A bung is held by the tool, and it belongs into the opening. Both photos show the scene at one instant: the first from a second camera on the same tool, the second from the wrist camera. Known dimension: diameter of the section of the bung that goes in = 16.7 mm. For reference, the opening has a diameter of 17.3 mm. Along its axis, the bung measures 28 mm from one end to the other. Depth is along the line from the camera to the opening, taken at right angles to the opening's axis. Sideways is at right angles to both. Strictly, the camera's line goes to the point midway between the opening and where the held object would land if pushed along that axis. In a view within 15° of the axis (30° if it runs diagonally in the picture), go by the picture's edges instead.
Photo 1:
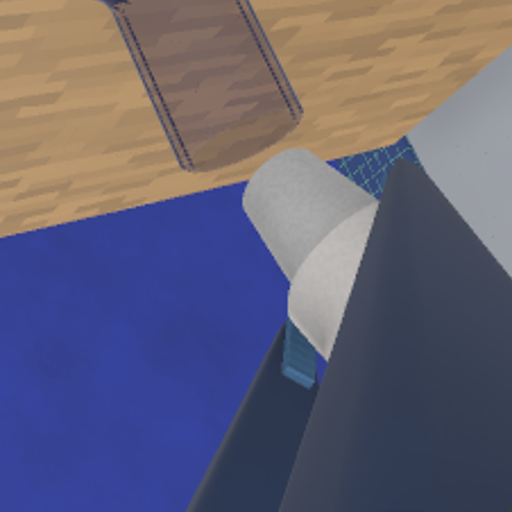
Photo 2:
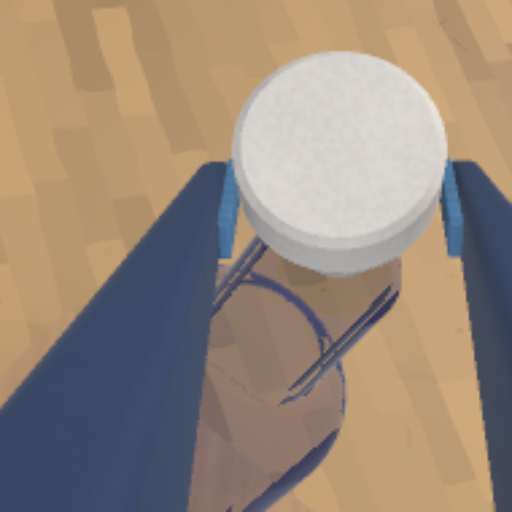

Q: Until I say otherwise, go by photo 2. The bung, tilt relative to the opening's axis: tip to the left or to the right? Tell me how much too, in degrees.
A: 12 degrees right

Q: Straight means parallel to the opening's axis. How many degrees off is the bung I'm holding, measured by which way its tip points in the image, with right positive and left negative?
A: 12°

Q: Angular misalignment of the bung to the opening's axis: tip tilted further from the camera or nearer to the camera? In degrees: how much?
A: 23 degrees further

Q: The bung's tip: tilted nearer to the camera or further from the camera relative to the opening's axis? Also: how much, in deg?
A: 23 degrees further

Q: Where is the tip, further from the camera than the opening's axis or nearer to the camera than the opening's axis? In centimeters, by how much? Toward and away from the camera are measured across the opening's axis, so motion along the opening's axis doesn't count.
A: 0.2 cm nearer

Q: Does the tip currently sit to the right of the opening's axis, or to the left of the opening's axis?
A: Left

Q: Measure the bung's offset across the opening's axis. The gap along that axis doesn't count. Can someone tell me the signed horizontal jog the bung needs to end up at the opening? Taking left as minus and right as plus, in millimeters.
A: +2 mm
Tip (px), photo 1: (279, 183)
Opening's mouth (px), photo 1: (243, 141)
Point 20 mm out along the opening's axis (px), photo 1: (300, 261)
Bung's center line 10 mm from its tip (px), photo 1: (320, 227)
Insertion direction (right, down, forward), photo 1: [-0.44, -0.83, 0.35]
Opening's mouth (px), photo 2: (333, 258)
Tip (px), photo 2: (339, 228)
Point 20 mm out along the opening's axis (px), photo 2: (397, 184)
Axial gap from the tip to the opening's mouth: 0.9 cm
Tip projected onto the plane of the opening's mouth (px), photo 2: (313, 259)
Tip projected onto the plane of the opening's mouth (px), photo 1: (254, 131)

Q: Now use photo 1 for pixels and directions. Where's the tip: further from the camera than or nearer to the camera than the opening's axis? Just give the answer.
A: Nearer

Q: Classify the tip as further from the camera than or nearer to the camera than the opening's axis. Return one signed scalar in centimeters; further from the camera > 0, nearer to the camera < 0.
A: -0.2

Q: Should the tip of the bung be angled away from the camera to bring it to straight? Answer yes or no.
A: no

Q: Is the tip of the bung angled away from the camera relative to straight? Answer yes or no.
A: yes
